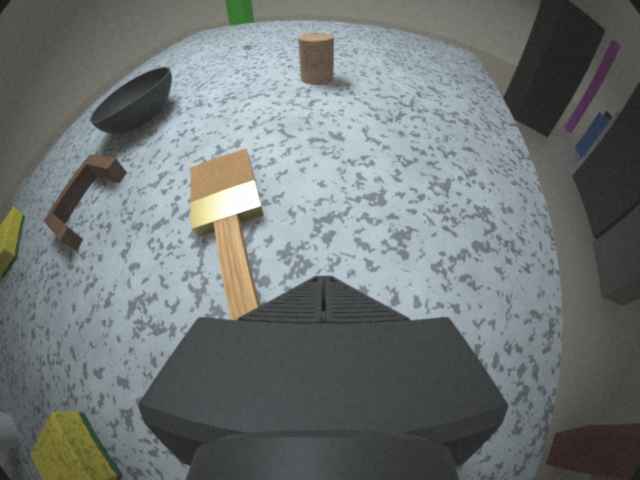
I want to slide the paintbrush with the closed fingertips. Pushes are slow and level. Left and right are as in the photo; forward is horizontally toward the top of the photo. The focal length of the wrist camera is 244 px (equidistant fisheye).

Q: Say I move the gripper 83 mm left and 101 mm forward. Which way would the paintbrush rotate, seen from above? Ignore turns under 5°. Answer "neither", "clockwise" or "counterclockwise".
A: counterclockwise
